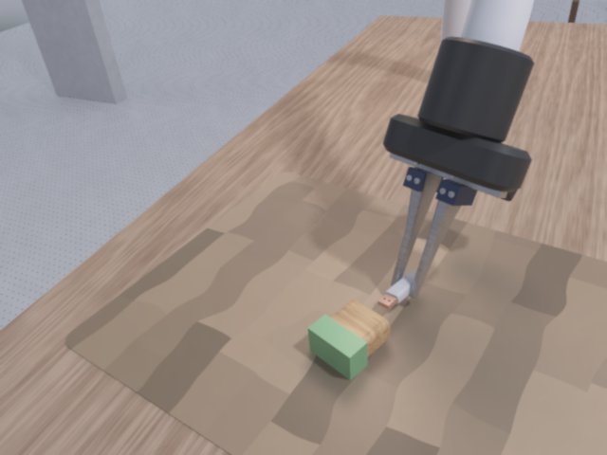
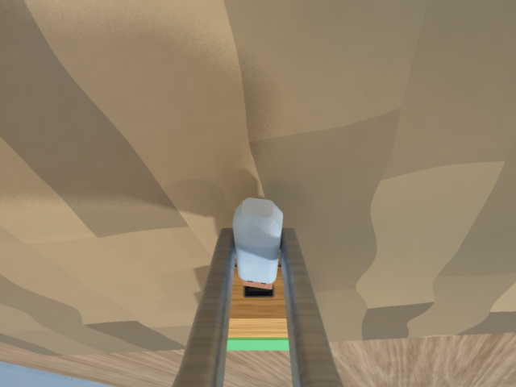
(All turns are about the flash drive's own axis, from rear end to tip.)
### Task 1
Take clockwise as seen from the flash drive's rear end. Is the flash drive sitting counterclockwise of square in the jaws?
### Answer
No

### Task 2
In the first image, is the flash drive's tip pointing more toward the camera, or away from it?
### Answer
Toward

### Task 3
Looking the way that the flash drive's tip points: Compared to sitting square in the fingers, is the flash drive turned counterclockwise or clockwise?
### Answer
Clockwise

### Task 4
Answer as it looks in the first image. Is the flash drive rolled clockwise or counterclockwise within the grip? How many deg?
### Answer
Counterclockwise, 9°
